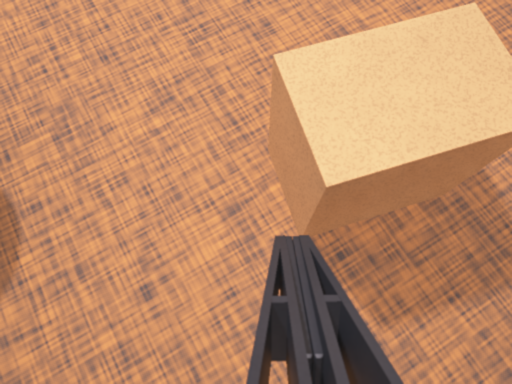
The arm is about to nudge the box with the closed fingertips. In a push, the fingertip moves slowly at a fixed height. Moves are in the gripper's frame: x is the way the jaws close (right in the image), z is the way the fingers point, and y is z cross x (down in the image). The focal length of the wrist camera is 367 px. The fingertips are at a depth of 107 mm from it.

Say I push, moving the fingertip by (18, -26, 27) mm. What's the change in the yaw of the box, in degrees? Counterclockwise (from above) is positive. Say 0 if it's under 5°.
-24

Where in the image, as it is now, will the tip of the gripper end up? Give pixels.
(339, 136)

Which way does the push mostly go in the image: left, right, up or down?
up
